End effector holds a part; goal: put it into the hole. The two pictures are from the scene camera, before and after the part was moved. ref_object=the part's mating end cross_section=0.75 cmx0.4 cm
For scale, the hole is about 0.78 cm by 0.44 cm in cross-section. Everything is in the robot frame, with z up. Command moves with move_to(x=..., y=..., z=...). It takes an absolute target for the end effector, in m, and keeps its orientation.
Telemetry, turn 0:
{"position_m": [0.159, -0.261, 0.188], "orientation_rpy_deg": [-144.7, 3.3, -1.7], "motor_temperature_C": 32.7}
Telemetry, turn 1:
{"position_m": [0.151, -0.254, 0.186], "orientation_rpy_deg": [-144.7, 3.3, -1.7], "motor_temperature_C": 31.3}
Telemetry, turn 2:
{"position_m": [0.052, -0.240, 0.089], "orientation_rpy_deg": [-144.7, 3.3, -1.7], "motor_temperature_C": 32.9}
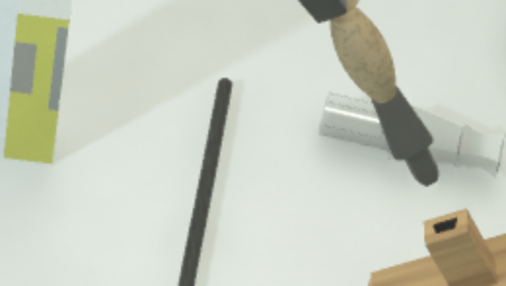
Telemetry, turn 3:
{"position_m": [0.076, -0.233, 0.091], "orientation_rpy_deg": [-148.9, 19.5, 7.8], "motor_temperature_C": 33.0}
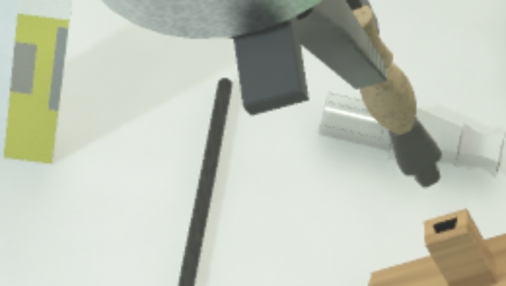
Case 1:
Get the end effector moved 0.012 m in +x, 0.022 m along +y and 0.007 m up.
move_to(x=0.088, y=-0.211, z=0.098)
